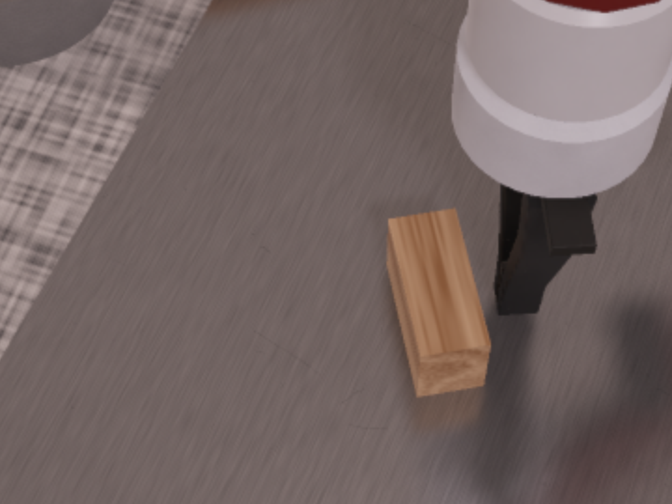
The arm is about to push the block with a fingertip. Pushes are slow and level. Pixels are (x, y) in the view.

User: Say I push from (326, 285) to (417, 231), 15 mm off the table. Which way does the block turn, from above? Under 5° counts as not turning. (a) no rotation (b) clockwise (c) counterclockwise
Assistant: b
